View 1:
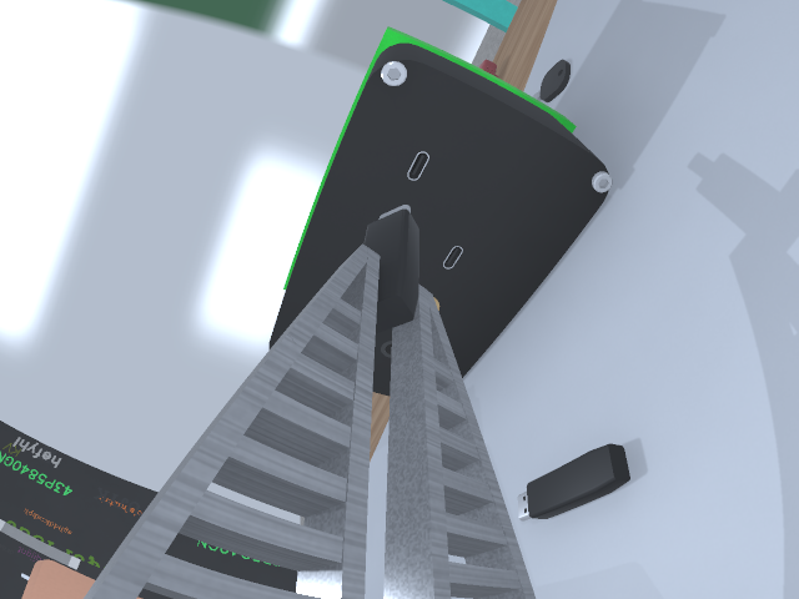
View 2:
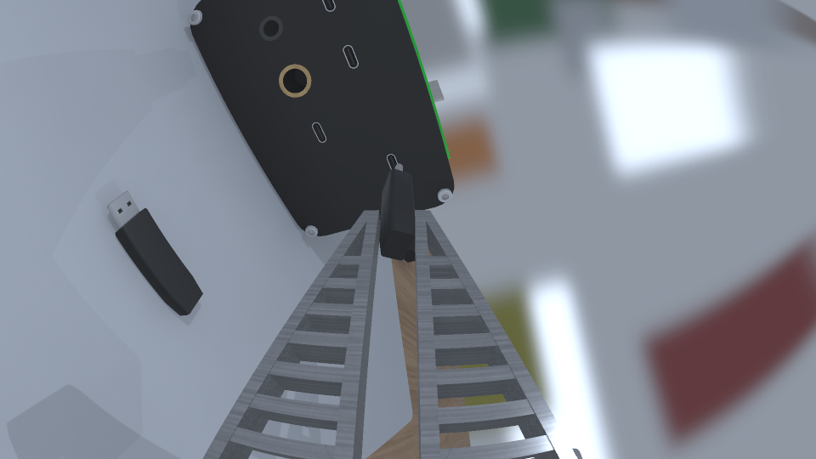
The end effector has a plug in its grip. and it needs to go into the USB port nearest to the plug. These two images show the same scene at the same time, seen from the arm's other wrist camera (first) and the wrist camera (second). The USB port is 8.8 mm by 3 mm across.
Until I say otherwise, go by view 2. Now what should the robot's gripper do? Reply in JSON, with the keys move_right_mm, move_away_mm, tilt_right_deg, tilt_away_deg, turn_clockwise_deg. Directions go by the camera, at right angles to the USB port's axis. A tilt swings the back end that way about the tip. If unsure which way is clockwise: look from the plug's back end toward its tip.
{"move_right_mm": -1.5, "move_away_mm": 7.1, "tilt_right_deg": -2, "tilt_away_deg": 1, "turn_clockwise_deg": -38}
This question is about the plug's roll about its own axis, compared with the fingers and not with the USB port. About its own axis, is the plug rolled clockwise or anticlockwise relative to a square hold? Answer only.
Clockwise
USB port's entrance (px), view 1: [418, 166]
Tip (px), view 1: [394, 213]
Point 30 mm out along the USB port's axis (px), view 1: [422, 217]
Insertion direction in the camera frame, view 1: [0.00, -0.64, 0.77]
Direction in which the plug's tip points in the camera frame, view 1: [0.04, -0.63, 0.78]
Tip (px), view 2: [396, 173]
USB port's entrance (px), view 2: [393, 163]
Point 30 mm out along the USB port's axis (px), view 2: [389, 204]
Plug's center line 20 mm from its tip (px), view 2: [396, 206]
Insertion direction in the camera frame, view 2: [0.00, -0.64, 0.77]
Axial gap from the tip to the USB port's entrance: 21.3 mm
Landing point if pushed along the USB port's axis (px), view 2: [398, 148]
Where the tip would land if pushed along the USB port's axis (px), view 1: [396, 177]
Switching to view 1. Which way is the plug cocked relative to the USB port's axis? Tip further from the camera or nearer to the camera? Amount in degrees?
1.0° further
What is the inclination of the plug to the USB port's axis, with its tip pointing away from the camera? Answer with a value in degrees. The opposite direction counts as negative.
1.0
